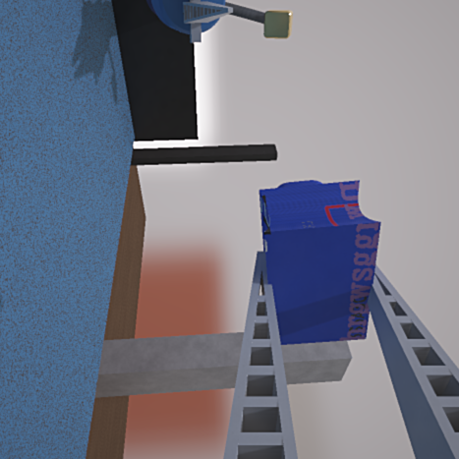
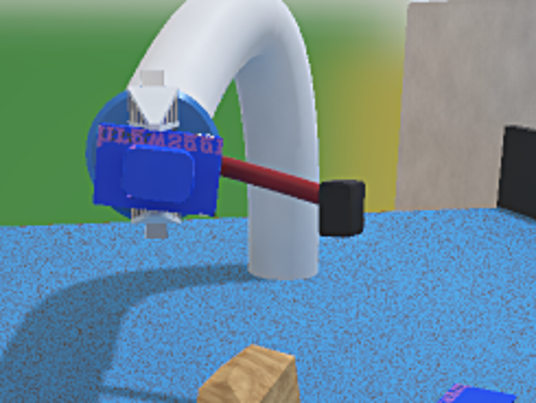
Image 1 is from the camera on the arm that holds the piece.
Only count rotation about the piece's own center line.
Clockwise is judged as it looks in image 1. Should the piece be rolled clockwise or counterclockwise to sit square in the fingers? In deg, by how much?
clockwise, 6°
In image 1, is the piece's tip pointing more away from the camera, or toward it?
away
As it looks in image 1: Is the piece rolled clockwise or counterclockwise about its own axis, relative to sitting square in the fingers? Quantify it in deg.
counterclockwise, 6°
